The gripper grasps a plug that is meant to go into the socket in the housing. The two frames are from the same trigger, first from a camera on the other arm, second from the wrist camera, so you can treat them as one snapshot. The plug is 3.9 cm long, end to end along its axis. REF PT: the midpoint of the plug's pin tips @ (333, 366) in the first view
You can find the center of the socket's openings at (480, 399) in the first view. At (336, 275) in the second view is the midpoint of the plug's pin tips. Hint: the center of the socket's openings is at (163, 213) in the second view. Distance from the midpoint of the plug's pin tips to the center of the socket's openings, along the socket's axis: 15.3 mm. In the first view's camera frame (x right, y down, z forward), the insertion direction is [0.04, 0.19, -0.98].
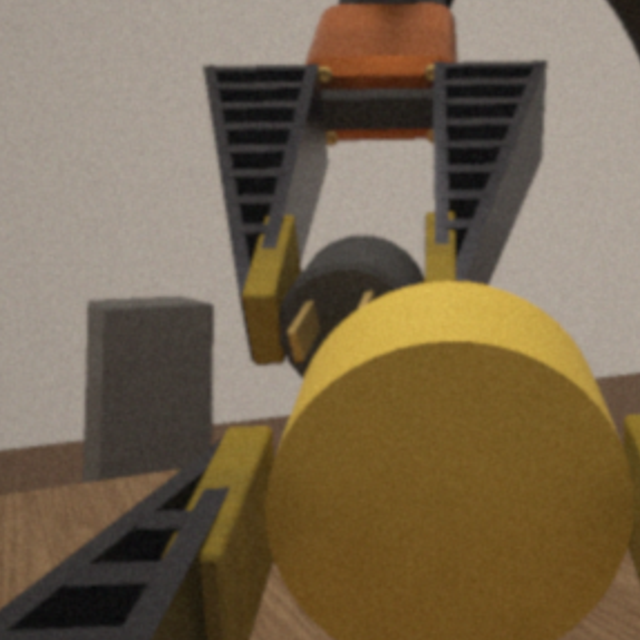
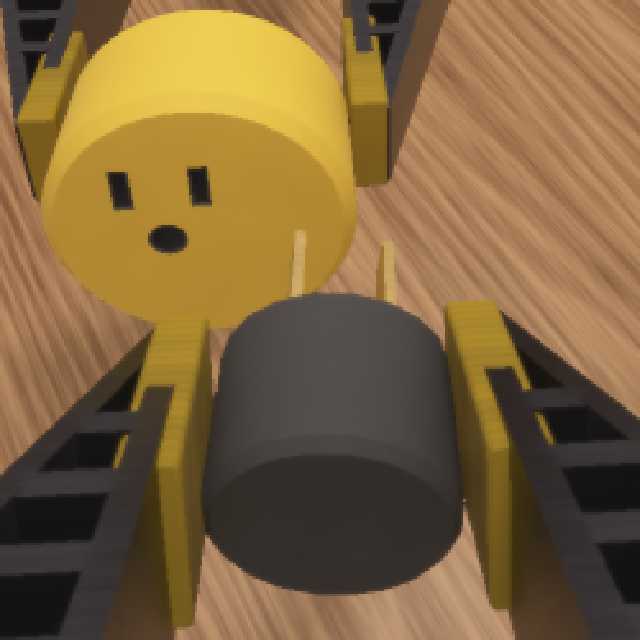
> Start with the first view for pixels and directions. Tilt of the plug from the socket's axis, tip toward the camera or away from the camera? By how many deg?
Away, 1 degree

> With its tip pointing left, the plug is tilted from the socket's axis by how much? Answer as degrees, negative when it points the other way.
4

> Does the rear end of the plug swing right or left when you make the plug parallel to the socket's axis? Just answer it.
Left

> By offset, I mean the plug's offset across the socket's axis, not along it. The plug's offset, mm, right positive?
-27.2 mm

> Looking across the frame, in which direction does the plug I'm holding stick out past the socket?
To the left.

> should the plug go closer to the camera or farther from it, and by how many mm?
closer to the camera, 3.5 mm

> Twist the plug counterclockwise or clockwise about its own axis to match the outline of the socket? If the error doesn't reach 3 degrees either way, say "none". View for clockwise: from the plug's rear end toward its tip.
Counterclockwise

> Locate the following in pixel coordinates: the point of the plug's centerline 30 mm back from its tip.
(359, 309)

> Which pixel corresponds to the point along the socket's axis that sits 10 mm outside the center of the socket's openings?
(477, 373)

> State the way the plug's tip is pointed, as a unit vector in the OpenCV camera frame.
[-0.03, 0.19, -0.98]

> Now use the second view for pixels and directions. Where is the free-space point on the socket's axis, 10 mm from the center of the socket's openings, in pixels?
(156, 257)

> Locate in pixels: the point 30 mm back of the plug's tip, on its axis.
(332, 458)

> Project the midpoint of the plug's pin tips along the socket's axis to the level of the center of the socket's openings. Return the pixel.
(332, 205)

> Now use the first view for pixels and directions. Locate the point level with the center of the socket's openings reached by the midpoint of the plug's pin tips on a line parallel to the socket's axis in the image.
(321, 404)
